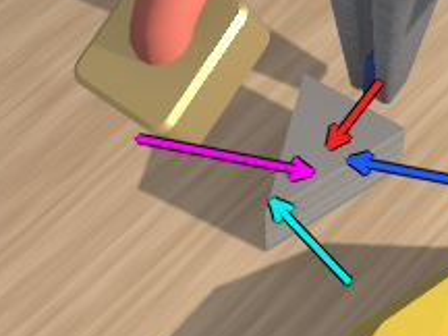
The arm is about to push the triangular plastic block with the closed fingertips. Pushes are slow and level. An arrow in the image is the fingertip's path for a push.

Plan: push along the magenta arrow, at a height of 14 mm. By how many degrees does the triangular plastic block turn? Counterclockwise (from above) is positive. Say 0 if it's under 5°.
27
